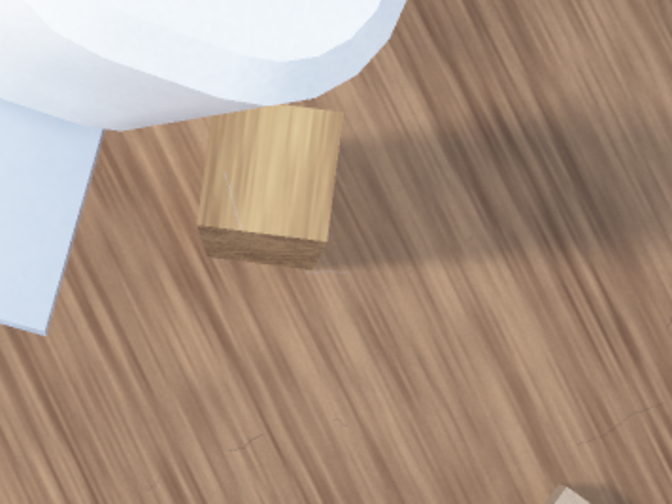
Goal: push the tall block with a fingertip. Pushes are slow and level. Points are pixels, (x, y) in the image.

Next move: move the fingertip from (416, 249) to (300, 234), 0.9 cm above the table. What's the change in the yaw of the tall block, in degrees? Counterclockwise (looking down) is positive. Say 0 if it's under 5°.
-14
